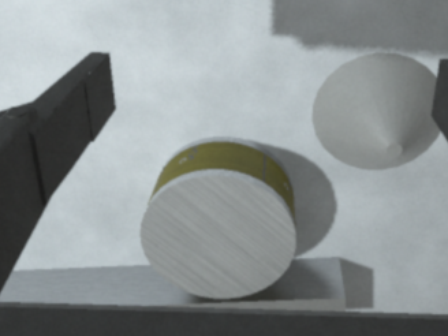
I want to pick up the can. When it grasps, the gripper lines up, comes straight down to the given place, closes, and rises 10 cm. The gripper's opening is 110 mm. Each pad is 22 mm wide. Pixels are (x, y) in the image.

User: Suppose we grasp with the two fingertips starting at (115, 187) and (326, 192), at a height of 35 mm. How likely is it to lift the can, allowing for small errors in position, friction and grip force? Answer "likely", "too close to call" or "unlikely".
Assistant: too close to call
